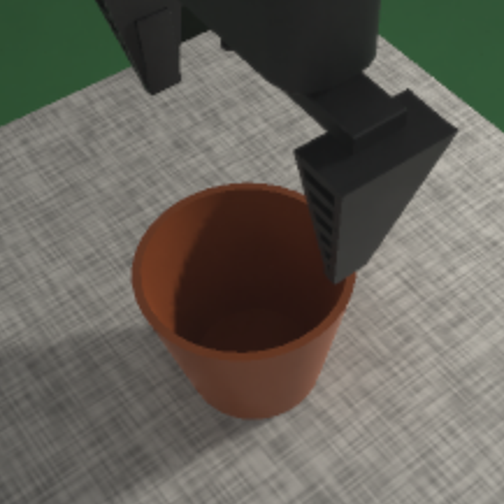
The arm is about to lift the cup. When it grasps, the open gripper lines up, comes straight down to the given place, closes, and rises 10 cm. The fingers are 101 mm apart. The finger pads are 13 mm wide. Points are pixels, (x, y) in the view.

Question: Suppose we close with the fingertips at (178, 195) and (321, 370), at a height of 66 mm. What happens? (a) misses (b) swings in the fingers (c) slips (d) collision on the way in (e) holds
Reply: e
